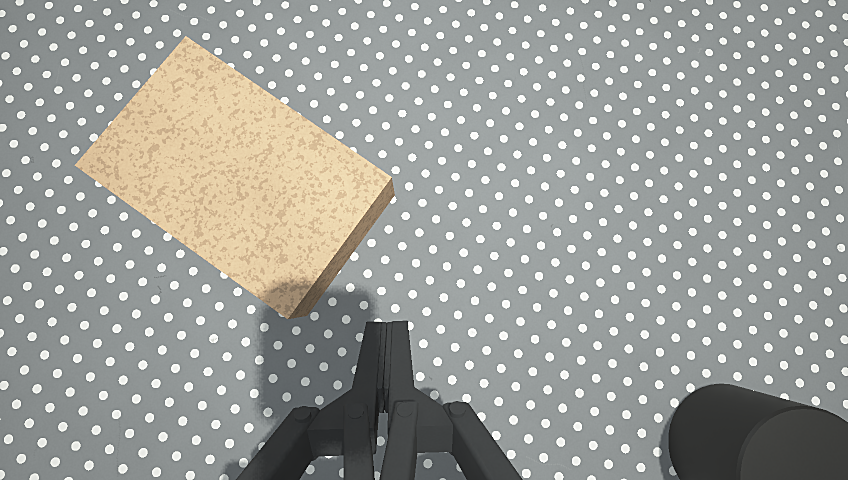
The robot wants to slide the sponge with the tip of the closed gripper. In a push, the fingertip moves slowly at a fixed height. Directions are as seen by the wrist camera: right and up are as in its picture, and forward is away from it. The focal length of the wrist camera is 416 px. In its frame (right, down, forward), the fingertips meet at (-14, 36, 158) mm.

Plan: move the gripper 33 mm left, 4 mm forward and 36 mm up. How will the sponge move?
It slides along with almost no turn.

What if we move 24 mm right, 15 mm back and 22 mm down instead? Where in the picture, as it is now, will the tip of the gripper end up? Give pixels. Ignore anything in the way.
(453, 408)
